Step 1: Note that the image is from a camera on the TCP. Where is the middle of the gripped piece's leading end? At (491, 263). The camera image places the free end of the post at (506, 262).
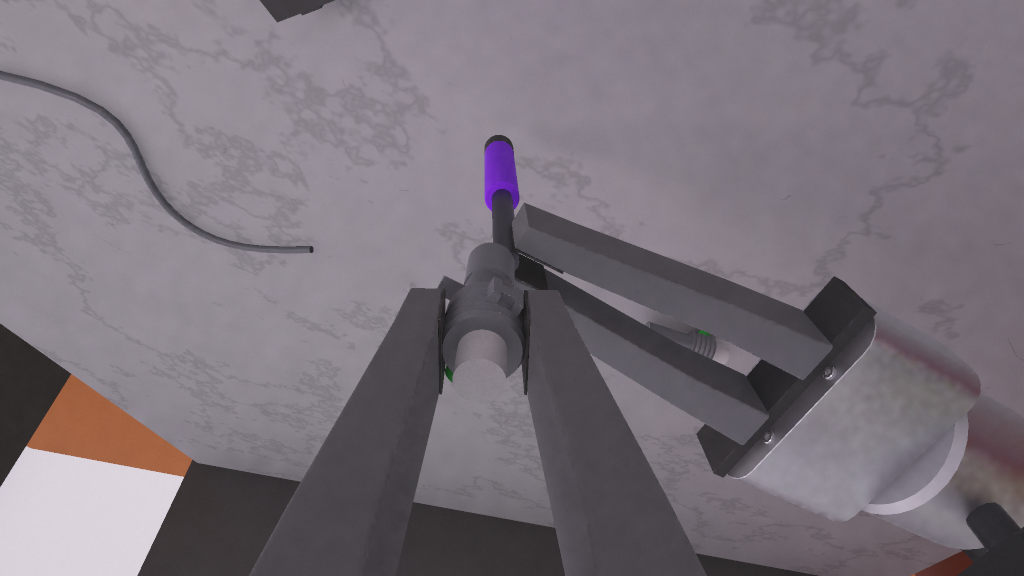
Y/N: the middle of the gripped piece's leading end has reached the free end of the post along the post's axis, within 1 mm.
yes
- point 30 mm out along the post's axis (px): (509, 308)
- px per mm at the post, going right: 3.1
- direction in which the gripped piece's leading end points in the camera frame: [0.01, -0.46, 0.89]
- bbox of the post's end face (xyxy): [493, 250, 519, 273]
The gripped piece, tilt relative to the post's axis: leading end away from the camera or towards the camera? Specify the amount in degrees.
1° away
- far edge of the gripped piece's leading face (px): (492, 284)
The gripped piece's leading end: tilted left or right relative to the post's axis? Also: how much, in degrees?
3° right
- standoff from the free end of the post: 0.7 mm
